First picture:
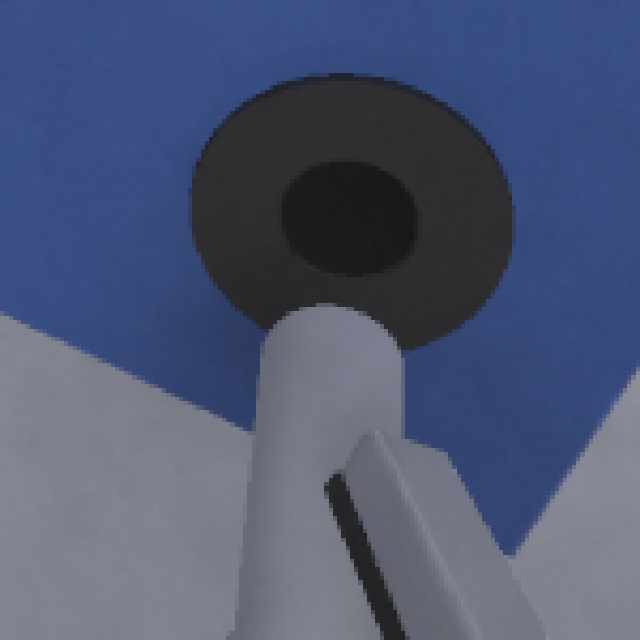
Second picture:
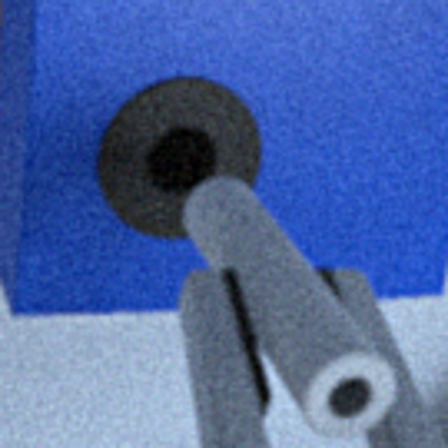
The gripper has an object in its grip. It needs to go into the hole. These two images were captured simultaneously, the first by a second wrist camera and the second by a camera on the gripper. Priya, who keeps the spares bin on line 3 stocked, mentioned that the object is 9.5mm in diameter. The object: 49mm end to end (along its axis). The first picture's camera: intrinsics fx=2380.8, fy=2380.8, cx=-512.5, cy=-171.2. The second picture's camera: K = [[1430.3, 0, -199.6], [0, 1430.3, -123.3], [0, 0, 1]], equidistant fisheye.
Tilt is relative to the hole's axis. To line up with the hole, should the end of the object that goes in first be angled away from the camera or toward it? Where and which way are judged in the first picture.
away
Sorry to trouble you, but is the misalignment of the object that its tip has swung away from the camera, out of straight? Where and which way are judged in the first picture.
No
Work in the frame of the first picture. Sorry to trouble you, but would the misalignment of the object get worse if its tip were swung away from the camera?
No
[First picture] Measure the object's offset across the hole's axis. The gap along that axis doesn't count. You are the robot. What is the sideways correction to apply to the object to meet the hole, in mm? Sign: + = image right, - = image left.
+1.0 mm
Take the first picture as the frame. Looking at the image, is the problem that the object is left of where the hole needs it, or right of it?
It's left of it.
